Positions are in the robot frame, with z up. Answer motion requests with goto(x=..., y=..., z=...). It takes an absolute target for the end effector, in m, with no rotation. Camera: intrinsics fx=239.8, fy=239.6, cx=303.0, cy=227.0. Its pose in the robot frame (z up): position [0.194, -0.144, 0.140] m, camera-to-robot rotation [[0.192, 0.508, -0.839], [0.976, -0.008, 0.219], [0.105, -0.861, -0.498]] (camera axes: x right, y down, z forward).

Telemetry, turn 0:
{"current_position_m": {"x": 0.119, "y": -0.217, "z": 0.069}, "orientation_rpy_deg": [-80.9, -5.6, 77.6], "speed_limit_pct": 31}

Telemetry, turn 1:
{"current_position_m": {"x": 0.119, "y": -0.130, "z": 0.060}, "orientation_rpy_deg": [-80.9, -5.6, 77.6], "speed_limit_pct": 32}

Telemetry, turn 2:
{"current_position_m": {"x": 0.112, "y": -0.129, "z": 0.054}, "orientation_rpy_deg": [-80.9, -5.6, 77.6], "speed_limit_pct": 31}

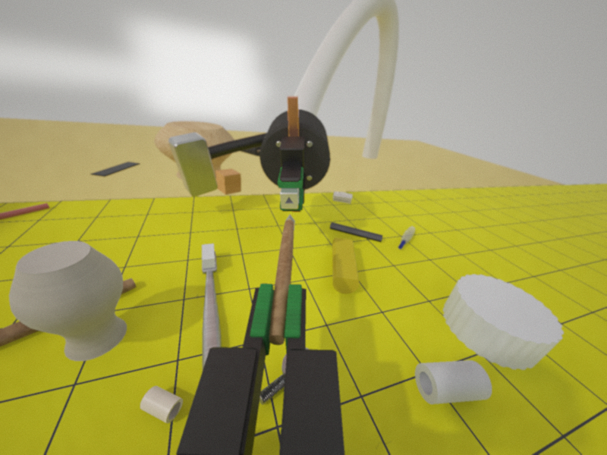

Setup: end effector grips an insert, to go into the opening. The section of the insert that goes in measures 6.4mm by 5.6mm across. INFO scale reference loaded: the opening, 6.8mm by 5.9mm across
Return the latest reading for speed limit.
31%

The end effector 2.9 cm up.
goto(x=0.112, y=-0.129, z=0.083)

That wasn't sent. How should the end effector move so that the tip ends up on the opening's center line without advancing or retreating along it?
goto(x=0.112, y=-0.131, z=0.054)

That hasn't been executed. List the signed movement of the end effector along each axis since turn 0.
{"x": -0.007, "y": 0.088, "z": -0.015}
